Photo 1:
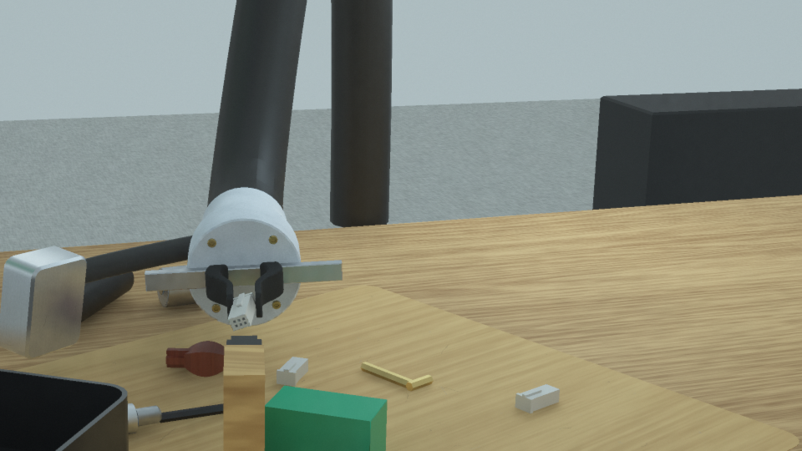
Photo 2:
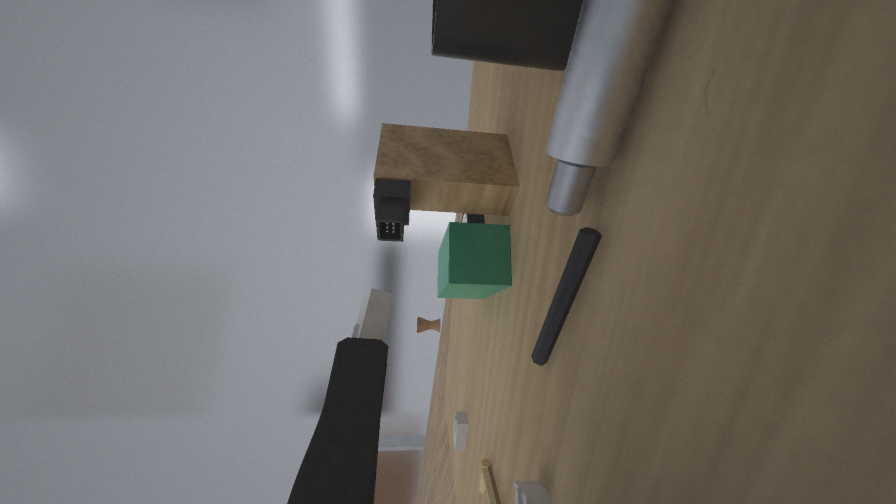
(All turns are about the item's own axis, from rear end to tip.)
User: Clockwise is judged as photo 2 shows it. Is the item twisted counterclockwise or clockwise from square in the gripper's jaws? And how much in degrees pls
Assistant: 19° clockwise
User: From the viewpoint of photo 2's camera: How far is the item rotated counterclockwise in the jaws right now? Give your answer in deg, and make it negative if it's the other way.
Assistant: -19
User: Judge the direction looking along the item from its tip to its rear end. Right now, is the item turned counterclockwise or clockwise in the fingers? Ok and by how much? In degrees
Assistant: 19° counterclockwise
